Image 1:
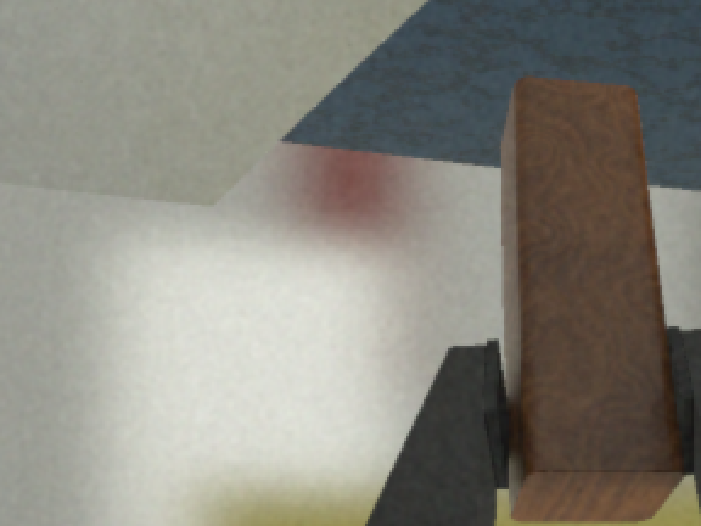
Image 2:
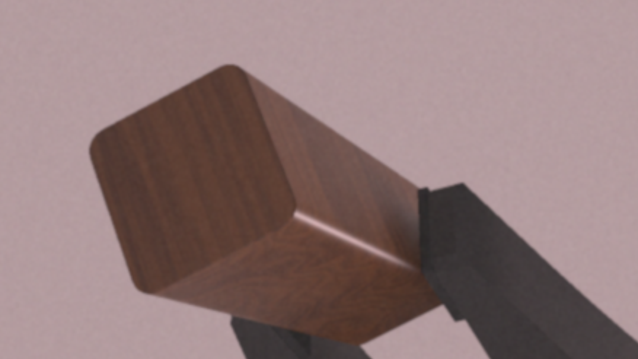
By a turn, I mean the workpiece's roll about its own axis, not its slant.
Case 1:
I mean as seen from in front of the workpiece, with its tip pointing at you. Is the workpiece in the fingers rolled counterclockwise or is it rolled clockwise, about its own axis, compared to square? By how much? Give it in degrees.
13 deg counterclockwise
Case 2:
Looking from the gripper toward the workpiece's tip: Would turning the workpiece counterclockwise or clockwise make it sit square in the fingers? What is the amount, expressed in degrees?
13 deg counterclockwise
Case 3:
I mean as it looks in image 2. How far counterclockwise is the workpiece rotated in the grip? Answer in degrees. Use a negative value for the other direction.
+13
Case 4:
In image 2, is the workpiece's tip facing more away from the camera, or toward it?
toward
